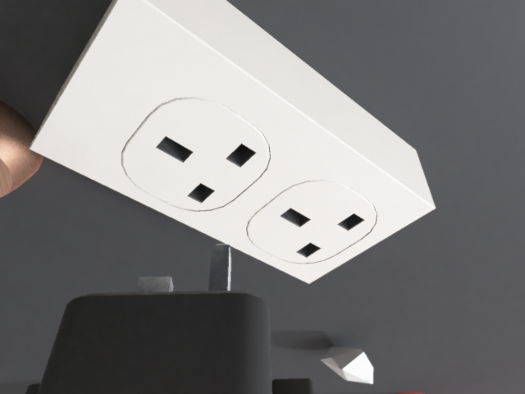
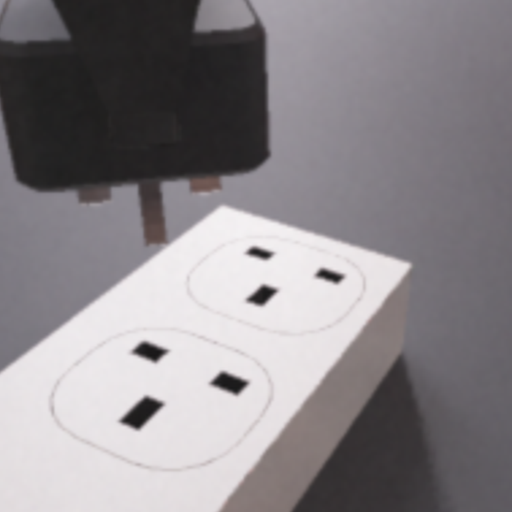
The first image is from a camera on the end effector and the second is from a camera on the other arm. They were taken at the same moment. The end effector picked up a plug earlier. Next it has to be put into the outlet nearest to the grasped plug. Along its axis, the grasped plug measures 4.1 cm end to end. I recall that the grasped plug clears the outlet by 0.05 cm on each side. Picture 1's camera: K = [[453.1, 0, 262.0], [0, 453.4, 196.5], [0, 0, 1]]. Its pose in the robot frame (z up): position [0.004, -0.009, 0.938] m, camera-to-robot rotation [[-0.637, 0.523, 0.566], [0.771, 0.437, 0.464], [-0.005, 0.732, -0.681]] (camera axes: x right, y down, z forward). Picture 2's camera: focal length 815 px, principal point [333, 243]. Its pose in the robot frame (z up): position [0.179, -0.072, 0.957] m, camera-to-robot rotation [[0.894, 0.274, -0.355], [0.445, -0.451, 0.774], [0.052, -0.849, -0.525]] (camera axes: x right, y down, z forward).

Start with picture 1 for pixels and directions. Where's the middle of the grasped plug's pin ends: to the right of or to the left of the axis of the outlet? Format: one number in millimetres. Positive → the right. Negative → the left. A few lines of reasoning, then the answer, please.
Leading end at [186, 279], outlet at [195, 161]
Gap along the axis ≈ 42.8 mm
Pushed straight in, it lands at [202, 162]
Its miss has a component of 7.6 px to the right
Scale that way ≈ 3.23 px/mm
Offset = 7.6 / 3.23 = 2.4 mm
So: 2.4
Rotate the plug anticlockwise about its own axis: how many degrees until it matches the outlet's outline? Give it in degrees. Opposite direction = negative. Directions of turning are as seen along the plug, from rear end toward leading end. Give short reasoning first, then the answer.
Across its leading end, its midline runs from [140, 280] to [232, 279]
Matched to the outlet, that would run from [145, 262] to [224, 295]
So it's rolled about 40° anticlockwise
So: -40
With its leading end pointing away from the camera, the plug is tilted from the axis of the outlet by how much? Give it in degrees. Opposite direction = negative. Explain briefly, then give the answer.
Leading end at [186, 279]
20 mm back along its center line: [177, 356]
If it were straight, that would be at [175, 358]
The difference has a component of 1.7 px nearer to the camera
At about 1.92 px/mm, that's 1.7 / 1.92 = 0.9 mm
Its rear end leans asin(0.9 / 20) = 3° that way, so its leading end points further from the camera
So: 3
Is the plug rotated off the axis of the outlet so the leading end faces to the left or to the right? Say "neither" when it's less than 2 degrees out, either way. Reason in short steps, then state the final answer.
Leading end at [186, 279]
20 mm back along its center line: [177, 356]
If it were straight, that would be at [175, 358]
The difference has a component of 1.4 px to the right
At about 4.63 px/mm, that's 1.4 / 4.63 = 0.3 mm
Its rear end leans asin(0.3 / 20) = 1° that way, so its leading end points to the left
So: neither
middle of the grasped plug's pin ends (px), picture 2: [153, 217]
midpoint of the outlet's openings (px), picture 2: [163, 391]
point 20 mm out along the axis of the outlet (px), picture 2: [158, 318]
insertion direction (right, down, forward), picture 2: [-0.05, 0.85, 0.53]
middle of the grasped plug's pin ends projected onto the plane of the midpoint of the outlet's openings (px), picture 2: [165, 384]
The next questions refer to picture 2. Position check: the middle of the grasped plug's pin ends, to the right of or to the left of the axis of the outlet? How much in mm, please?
0.6 mm right
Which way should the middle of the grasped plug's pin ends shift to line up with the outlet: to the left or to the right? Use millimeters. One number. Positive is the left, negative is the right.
0.6
